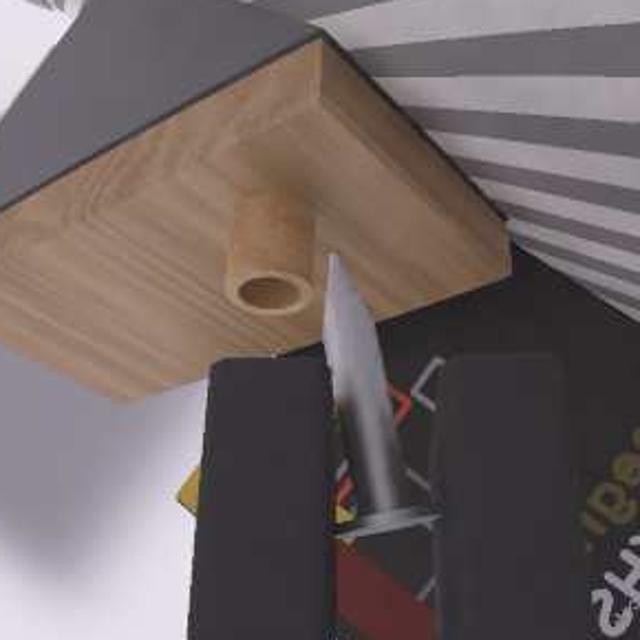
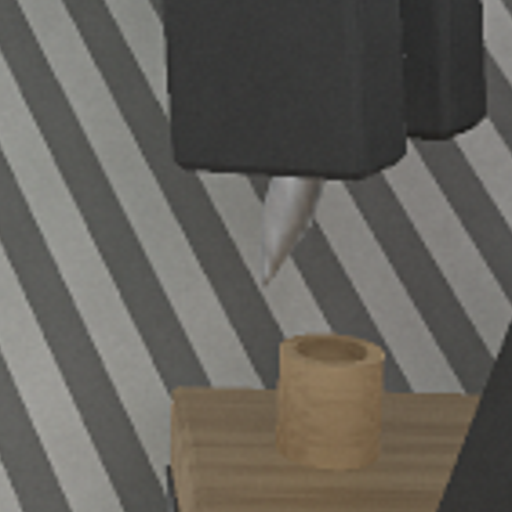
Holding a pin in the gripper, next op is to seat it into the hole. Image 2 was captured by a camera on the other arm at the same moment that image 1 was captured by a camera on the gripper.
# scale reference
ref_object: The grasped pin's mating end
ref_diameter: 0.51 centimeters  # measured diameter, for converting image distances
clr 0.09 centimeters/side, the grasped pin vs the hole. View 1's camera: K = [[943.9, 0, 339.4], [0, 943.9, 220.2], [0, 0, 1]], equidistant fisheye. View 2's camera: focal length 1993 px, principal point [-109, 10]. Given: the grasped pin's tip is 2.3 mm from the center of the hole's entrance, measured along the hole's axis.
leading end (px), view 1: [333, 254]
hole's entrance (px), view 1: [269, 293]
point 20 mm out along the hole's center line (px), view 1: [261, 464]
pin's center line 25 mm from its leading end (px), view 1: [384, 505]
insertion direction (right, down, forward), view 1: [0.00, -0.82, 0.58]
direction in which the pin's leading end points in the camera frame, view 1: [-0.19, -0.91, 0.38]
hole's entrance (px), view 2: [331, 350]
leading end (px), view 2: [262, 286]
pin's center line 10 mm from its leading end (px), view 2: [294, 195]
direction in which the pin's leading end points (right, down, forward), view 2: [-0.29, 0.94, 0.15]
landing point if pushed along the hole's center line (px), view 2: [261, 307]
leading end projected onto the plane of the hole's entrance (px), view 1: [333, 235]
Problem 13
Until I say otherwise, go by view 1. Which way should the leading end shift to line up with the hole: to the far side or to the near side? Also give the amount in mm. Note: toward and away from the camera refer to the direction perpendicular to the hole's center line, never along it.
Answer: far side, 11.8 mm
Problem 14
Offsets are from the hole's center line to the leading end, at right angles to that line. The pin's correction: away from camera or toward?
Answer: Away from the camera.
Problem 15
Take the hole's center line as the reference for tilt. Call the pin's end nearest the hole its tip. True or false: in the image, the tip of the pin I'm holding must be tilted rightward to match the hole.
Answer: True
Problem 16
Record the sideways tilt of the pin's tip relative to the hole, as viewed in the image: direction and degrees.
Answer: Left, 12°
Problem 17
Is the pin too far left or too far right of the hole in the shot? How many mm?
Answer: Right, 6.5 mm
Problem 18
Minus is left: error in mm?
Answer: 6.5 mm
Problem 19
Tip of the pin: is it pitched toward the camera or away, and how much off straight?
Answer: Toward, 12°
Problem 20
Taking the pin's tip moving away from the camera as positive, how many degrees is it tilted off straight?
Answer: -12°
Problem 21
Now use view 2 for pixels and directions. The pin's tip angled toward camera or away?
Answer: toward
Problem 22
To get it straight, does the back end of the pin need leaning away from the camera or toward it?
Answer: Toward the camera
